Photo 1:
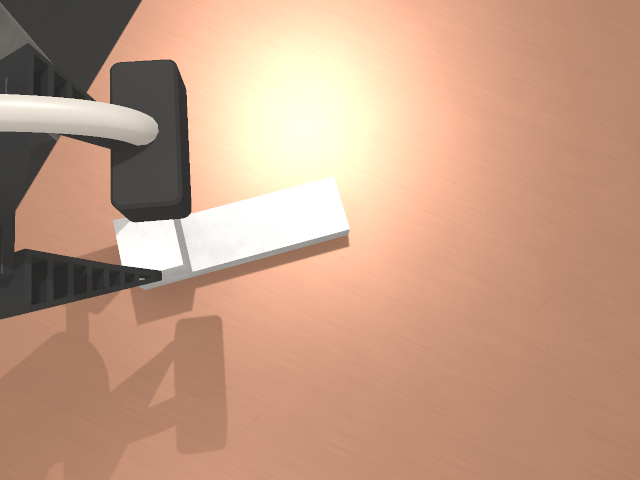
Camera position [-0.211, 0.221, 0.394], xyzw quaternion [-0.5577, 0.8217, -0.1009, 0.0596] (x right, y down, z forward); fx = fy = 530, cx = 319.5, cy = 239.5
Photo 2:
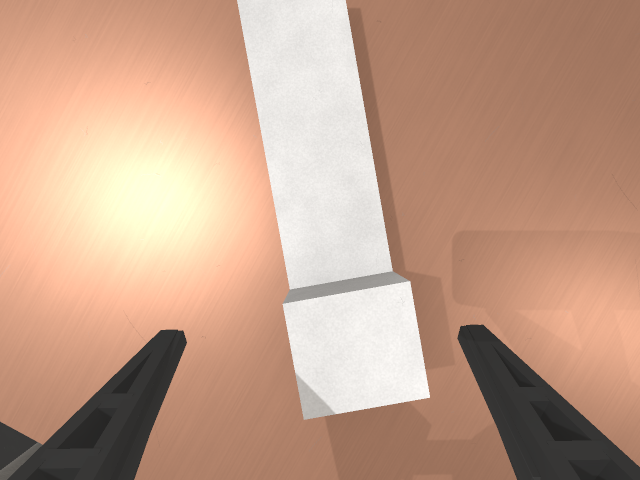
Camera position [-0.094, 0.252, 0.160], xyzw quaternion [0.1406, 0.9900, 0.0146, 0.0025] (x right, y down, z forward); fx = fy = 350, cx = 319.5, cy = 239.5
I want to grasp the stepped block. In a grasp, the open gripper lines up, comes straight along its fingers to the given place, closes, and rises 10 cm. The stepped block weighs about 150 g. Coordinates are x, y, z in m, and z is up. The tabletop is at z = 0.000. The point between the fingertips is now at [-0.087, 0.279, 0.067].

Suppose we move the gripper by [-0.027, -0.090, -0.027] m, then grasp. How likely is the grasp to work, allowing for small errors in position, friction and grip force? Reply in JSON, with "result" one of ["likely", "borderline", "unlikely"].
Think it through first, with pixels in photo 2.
Open fingertips: [216, 34] and [433, 30]
Their height above the table: 0.039 m
Way in: clear.
Between the pads: nothing. They close 0.024 m short of it.
Answer: {"result": "unlikely"}

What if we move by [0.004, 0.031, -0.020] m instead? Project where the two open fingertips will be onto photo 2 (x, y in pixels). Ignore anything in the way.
[223, 410] and [446, 406]

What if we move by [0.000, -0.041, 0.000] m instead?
[141, 188] and [417, 184]
